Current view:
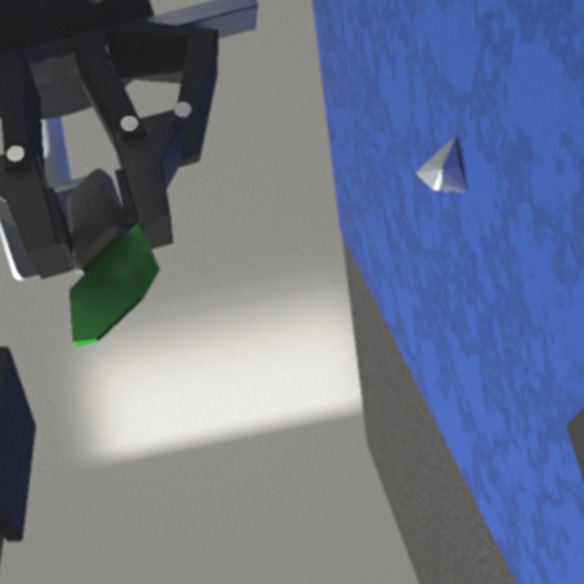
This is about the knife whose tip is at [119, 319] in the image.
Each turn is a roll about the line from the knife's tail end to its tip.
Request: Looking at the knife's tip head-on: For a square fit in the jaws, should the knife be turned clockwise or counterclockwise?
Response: Clockwise

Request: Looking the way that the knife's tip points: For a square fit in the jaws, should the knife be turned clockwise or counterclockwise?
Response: Counterclockwise

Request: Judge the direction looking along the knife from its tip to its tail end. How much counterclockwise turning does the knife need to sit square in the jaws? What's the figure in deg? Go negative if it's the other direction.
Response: -30

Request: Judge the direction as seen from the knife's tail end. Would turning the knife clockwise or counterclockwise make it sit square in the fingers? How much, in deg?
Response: 30° counterclockwise
